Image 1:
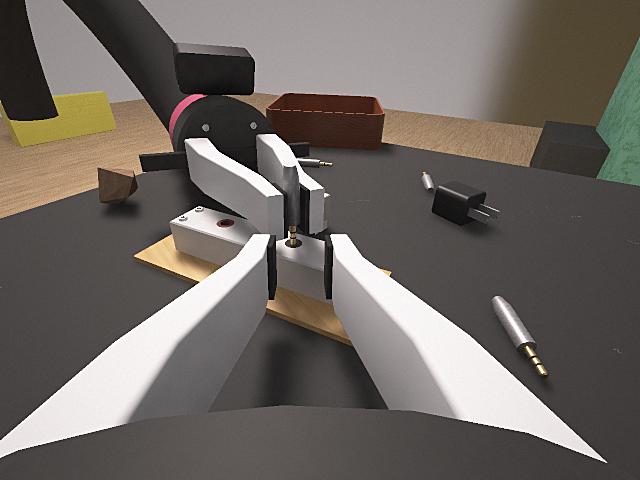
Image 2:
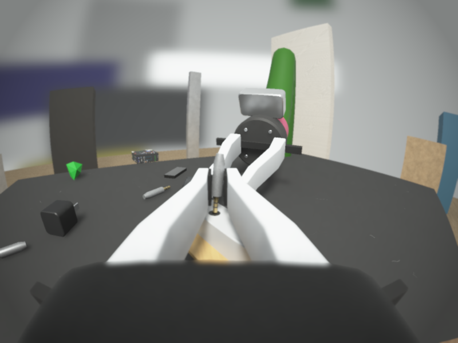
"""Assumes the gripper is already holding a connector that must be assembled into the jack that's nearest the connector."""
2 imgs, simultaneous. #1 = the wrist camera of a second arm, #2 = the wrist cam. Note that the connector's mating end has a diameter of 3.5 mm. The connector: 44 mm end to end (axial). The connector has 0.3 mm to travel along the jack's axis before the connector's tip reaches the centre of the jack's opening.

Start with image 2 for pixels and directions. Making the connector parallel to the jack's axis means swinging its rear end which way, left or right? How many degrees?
3° left
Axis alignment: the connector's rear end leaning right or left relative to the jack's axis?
Right
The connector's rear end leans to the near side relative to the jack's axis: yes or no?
No
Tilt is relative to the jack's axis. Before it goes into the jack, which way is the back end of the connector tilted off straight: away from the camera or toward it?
The back end is tilted 4° away from the camera.
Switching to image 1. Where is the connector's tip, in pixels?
(293, 243)
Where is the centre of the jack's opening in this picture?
(293, 243)
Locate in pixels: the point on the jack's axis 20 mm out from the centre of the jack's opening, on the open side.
(293, 209)
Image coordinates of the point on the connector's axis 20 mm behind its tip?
(292, 211)
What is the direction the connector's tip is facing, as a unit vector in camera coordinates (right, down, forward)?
[-0.01, 0.79, 0.61]
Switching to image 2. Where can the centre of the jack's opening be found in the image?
(214, 213)
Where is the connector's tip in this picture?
(214, 212)
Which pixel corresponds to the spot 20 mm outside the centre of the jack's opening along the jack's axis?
(214, 188)
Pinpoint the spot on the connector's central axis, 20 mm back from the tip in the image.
(217, 187)
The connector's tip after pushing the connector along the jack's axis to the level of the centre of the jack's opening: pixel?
(214, 212)
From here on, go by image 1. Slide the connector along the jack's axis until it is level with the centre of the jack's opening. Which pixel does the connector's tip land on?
(293, 244)
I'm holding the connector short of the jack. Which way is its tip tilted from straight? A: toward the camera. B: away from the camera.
B
